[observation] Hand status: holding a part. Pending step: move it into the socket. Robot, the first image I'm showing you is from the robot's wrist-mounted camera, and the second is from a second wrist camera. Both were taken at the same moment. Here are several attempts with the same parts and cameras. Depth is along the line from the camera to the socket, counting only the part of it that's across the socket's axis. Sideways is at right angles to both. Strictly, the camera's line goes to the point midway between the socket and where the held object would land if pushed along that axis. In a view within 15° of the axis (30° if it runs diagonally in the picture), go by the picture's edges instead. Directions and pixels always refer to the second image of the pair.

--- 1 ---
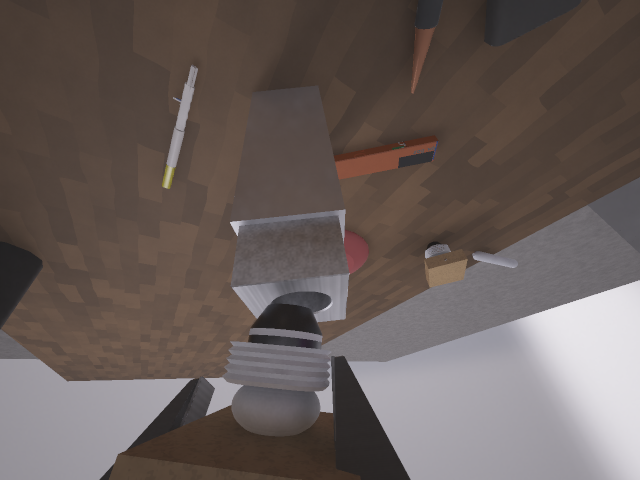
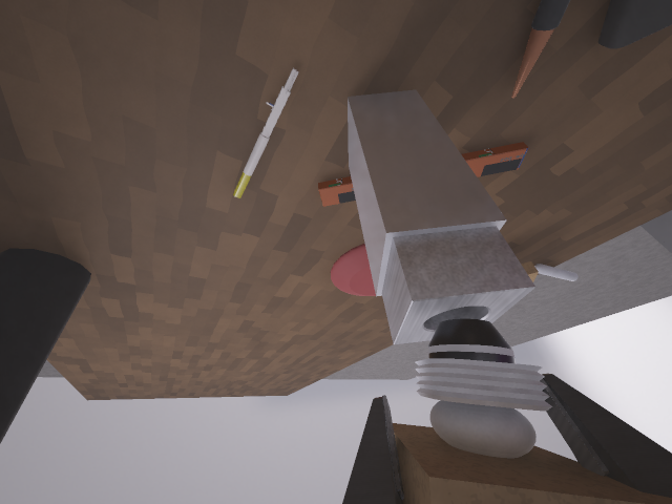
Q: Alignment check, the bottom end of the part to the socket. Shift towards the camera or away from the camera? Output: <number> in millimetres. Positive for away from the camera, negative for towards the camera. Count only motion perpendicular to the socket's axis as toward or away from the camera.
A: +11.4
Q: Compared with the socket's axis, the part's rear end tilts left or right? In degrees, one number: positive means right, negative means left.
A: -14
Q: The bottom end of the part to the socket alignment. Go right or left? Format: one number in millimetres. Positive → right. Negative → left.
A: -2.1

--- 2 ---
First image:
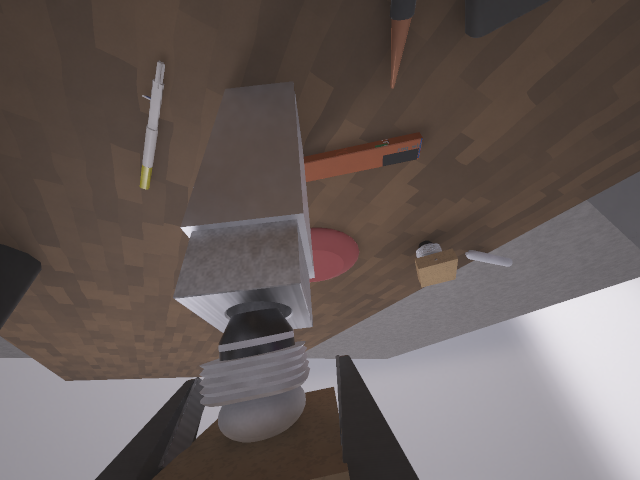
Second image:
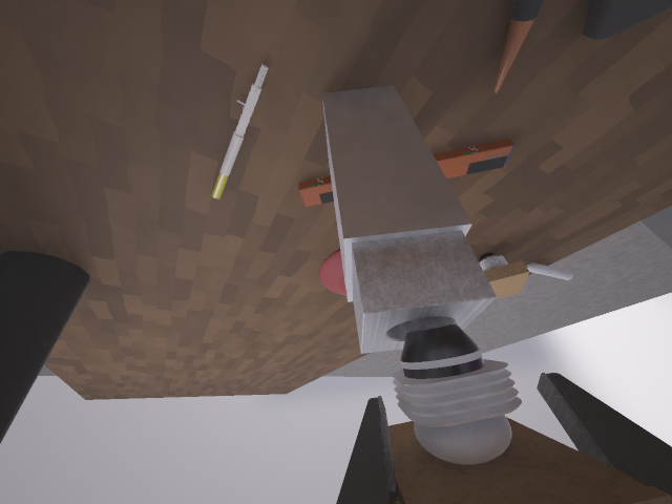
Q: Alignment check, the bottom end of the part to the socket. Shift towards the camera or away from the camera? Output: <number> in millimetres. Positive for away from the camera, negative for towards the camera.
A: +8.0
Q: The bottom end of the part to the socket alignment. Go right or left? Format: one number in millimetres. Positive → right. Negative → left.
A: -3.6
